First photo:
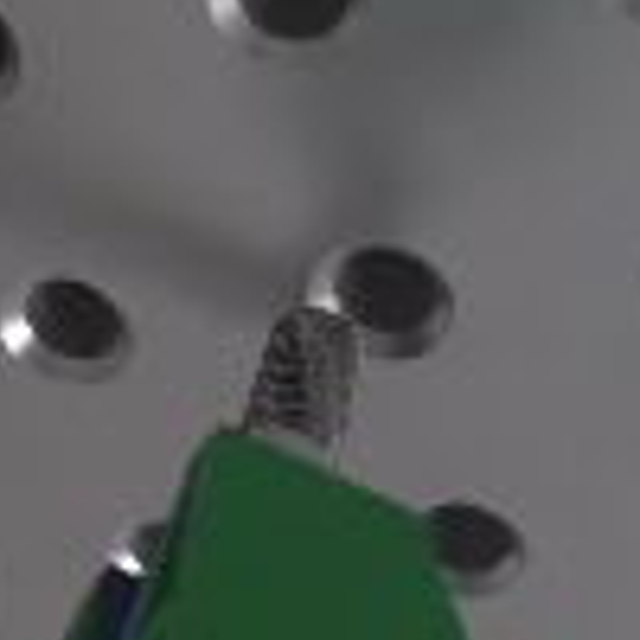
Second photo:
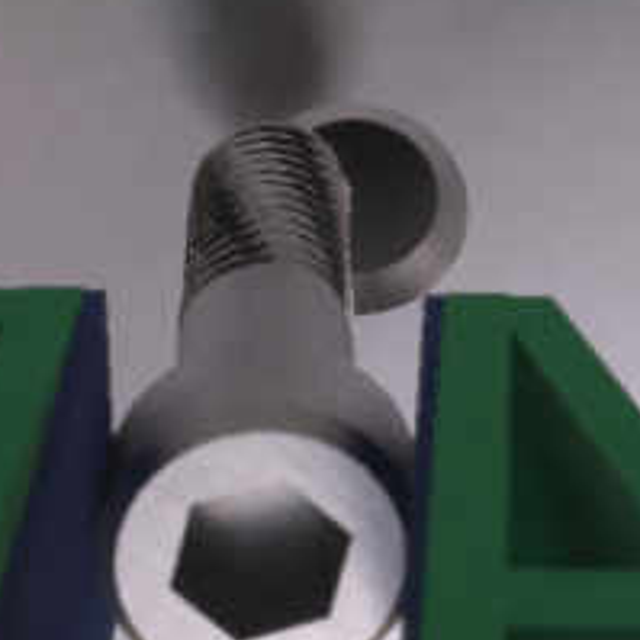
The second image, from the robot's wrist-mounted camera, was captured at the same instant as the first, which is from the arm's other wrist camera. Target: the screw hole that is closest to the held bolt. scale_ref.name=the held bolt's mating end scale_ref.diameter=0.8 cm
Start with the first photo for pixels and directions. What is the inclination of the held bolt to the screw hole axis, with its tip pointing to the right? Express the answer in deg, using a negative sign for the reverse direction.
-1.2
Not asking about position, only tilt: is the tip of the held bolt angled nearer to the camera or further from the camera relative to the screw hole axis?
further
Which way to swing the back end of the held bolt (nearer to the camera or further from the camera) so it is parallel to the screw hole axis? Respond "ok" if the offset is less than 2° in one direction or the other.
further
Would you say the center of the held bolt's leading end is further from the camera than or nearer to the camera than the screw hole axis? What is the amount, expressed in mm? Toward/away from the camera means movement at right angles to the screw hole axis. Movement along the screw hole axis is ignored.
further, 2.9 mm
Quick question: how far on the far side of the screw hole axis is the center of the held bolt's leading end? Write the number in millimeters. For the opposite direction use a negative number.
2.9
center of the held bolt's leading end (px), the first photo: (317, 344)
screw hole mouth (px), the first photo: (381, 303)
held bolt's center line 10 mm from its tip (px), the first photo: (295, 420)
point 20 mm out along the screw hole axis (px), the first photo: (331, 473)
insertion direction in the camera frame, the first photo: [0.11, -0.65, 0.75]
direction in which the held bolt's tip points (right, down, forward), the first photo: [0.07, -0.59, 0.80]
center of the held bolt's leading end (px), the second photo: (269, 190)
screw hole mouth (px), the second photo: (352, 210)
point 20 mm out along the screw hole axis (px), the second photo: (322, 409)
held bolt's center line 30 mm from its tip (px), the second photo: (261, 521)
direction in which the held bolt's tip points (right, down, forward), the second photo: [-0.10, -0.25, 0.96]
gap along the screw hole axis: 3.8 mm
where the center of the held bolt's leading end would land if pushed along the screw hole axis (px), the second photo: (276, 158)
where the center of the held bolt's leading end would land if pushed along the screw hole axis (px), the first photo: (327, 315)
